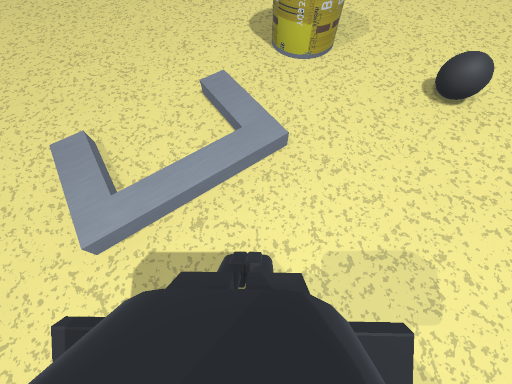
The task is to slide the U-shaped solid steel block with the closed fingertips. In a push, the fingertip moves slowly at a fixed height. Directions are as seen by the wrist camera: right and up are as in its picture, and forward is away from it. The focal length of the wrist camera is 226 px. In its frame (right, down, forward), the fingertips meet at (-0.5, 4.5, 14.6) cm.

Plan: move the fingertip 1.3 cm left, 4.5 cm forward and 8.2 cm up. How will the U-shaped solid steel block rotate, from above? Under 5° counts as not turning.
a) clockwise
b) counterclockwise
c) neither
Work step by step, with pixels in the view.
The push goes from (247, 262) to (234, 148).
In the view, it goes mostly up.
The center of mass is at (178, 155).
The push's line passes right of the center of mass.
Pushing up, right of the center of mass, turns it counterclockwise.
Answer: b
